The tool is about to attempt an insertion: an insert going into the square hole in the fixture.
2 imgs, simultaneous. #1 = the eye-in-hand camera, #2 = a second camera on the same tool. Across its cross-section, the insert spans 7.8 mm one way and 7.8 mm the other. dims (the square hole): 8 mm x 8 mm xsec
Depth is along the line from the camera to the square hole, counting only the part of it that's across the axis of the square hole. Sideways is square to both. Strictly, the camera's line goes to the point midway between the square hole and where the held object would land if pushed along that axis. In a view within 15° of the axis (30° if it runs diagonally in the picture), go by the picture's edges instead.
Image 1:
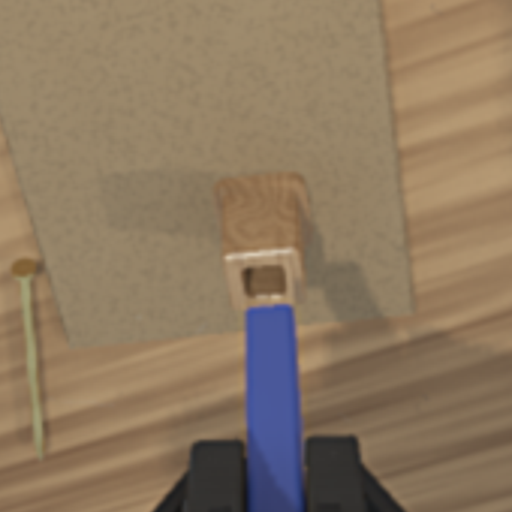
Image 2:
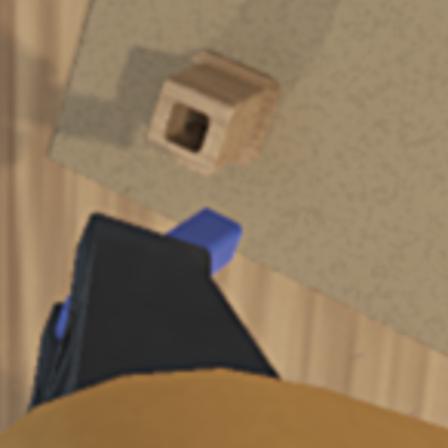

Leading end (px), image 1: [270, 320]
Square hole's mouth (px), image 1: [264, 281]
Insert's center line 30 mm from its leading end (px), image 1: [276, 491]
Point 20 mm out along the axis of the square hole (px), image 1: [266, 370]
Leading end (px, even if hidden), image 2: [217, 234]
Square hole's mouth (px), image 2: [186, 128]
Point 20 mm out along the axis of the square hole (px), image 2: [136, 154]
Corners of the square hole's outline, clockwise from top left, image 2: [173, 99], [212, 117], [198, 156], [161, 138]
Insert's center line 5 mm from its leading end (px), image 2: [204, 244]
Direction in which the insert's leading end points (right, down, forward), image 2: [0.52, -0.29, 0.80]
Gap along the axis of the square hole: 0.0275 m
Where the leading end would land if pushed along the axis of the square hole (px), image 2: [279, 190]
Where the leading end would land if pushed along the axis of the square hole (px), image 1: [267, 198]

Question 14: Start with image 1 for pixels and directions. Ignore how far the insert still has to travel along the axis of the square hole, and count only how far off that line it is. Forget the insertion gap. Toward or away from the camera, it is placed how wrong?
Too much toward the camera

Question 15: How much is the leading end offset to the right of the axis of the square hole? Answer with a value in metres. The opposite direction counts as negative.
0.0010

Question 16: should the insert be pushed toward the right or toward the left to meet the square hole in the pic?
toward the left

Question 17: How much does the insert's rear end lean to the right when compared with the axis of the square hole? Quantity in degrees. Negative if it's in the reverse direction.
0

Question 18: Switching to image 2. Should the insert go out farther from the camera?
Yes

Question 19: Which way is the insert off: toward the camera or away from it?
Toward the camera, 9.3 mm.
